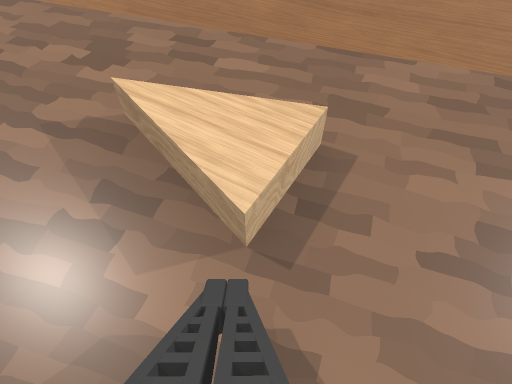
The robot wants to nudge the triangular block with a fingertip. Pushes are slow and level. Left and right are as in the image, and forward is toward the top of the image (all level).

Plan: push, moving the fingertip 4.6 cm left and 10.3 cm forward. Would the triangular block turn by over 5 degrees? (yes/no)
yes

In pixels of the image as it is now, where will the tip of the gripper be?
(151, 104)

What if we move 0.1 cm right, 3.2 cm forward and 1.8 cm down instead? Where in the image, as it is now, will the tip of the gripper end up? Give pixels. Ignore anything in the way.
(236, 237)
